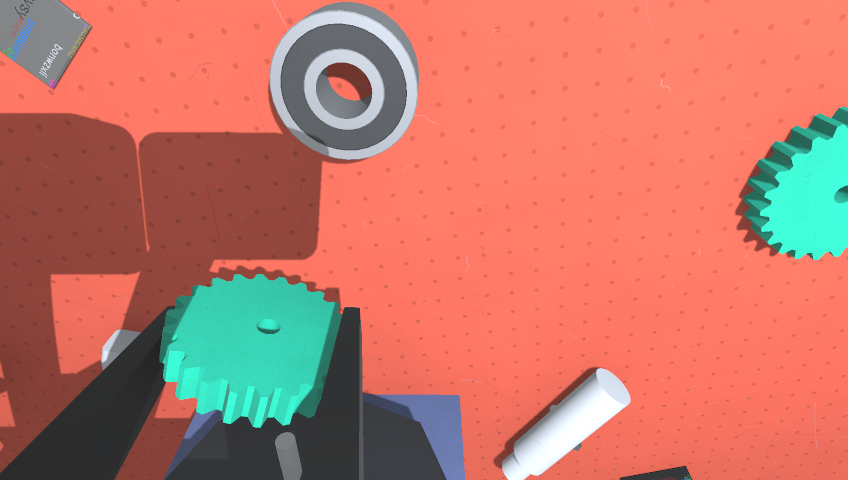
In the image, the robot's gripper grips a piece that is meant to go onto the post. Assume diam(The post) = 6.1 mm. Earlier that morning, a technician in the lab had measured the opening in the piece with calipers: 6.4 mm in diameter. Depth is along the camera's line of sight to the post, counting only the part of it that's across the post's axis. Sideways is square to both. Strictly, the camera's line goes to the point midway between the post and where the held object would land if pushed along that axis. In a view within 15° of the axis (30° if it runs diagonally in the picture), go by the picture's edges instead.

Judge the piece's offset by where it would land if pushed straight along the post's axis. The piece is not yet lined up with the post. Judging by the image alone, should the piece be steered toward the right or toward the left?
Toward the right
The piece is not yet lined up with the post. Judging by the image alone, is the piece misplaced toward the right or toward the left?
Toward the left
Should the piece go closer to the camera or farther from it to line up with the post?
Closer
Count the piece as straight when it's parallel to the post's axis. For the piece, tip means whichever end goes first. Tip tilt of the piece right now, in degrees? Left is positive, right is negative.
+19°
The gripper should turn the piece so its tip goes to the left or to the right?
So the tip goes to the right.
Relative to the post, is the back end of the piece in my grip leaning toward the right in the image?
Yes
